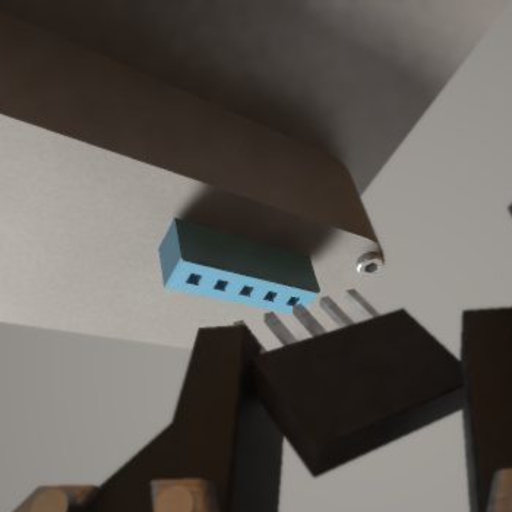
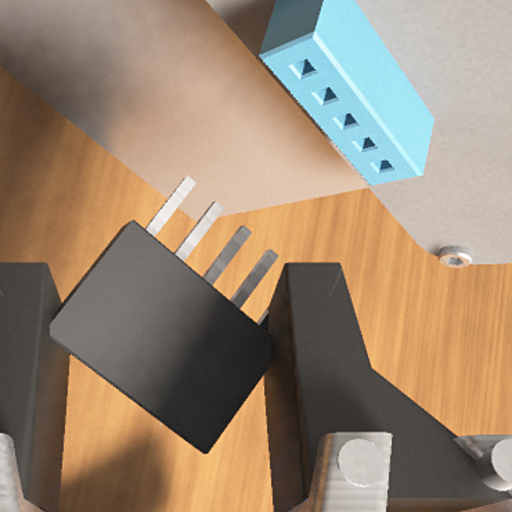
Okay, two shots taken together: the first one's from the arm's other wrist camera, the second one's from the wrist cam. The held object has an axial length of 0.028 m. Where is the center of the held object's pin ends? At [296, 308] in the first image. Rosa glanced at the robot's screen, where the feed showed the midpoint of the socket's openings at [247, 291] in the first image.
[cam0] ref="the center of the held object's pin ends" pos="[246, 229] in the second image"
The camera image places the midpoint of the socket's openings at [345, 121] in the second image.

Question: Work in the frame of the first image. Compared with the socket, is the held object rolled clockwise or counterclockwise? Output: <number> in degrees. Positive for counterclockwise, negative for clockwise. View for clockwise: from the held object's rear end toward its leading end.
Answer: +22

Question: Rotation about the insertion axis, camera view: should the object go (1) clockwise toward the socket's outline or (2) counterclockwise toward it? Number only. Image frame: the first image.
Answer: 1

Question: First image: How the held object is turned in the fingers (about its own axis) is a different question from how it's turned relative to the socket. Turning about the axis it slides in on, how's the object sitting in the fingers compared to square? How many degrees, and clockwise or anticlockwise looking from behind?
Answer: 19 degrees clockwise

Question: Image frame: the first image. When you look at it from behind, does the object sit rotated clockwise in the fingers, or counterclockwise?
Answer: clockwise

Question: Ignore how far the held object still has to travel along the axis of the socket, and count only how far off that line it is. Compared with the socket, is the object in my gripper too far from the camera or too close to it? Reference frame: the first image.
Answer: It's too close to the camera.

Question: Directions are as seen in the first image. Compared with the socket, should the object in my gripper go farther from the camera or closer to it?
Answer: It should go farther from the camera.

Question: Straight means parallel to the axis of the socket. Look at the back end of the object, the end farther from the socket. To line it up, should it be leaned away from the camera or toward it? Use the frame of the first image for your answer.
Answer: Away

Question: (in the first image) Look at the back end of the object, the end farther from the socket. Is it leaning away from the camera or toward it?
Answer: Toward it

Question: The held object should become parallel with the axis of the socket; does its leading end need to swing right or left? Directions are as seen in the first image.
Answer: Right

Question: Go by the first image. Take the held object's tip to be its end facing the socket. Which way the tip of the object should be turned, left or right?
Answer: It should be turned to the right.

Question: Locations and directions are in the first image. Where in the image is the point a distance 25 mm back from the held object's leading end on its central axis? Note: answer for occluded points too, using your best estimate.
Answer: [389, 411]

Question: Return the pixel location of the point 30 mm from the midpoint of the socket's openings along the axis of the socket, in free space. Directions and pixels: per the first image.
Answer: [281, 433]

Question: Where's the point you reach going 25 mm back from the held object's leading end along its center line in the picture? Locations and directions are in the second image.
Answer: [136, 376]

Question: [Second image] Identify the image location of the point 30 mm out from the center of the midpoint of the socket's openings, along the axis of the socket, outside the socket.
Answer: [290, 334]

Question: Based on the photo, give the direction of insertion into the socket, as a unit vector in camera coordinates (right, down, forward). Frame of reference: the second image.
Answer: [0.30, -0.91, 0.30]

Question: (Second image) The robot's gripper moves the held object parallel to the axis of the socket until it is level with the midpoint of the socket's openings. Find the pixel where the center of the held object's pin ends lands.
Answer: [271, 144]

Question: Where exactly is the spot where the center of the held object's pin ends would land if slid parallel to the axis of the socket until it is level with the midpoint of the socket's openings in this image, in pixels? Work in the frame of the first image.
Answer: [278, 245]

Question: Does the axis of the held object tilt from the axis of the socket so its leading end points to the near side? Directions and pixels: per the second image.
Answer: Yes

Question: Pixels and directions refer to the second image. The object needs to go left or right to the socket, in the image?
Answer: Right

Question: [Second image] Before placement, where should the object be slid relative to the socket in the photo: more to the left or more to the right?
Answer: It should be slid more to the right.
